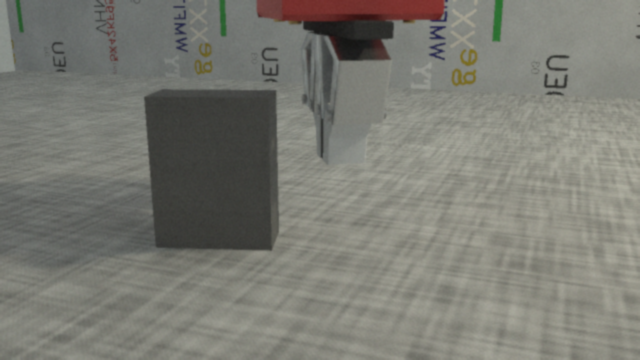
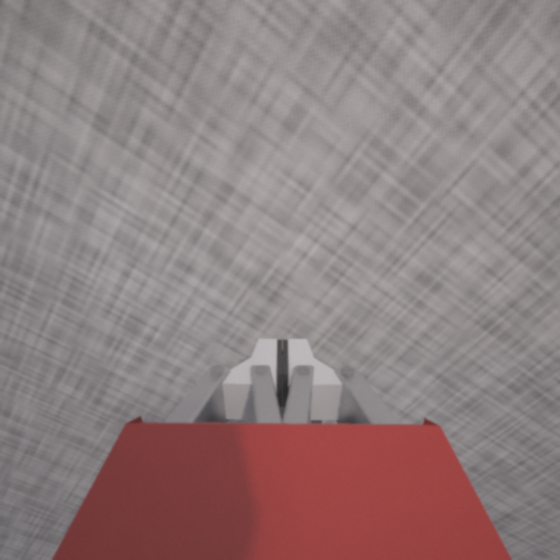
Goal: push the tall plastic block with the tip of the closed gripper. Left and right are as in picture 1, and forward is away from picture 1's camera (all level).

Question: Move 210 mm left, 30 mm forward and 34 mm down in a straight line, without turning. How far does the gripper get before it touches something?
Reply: About 18 mm
